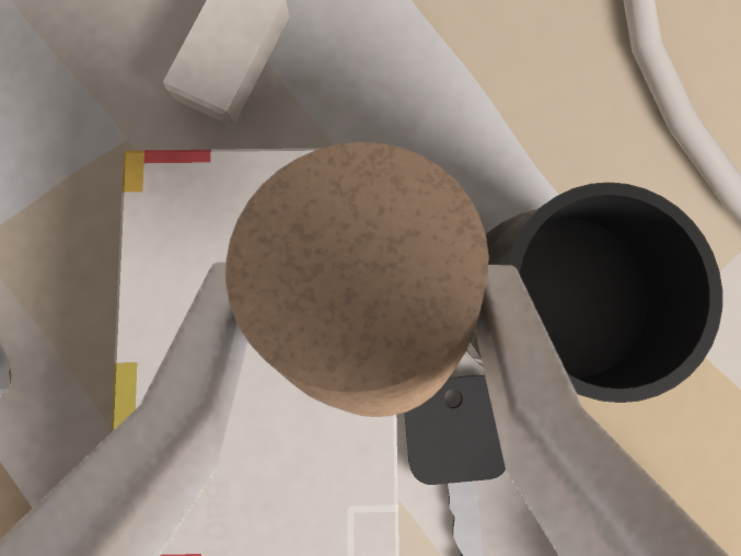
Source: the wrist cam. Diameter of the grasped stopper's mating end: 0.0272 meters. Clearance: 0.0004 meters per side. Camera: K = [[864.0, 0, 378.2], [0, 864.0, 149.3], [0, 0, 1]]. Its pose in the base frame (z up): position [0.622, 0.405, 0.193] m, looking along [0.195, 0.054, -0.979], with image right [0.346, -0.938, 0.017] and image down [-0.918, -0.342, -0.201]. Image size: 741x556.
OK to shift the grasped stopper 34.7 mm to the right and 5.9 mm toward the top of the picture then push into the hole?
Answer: No. Tilt the grasped stopper's rear end 5.8 degrees to the right and 16.1 degrees toward the bottom of the picture, pivoting on its leading end. Then make that move, and slide it straight in.
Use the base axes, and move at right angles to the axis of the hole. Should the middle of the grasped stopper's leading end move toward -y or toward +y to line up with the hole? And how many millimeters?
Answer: -y, 30.5 mm
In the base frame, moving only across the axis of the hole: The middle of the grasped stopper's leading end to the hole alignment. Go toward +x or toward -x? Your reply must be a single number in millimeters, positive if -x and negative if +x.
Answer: -17.5
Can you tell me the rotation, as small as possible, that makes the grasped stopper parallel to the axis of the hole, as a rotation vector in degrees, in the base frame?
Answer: [11, -13, 0]
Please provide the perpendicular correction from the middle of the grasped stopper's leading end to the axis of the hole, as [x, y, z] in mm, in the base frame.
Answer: [17.5, -30.5, 0.0]
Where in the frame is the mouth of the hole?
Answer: [614, 289]
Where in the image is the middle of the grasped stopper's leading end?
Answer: [377, 331]
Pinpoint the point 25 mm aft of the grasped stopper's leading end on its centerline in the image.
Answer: [358, 268]
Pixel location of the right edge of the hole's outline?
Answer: [709, 289]
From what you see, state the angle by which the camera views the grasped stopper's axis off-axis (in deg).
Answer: 16.7 degrees
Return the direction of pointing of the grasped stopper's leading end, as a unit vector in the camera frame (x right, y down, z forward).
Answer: [0.08, 0.46, 0.88]
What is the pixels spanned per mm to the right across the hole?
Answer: 6.8
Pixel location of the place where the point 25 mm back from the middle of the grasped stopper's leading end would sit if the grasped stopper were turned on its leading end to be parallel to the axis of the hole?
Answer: [381, 332]
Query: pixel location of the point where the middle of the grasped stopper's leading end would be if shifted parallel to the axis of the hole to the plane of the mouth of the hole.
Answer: [377, 330]
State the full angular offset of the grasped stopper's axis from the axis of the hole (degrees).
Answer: 17.2 degrees
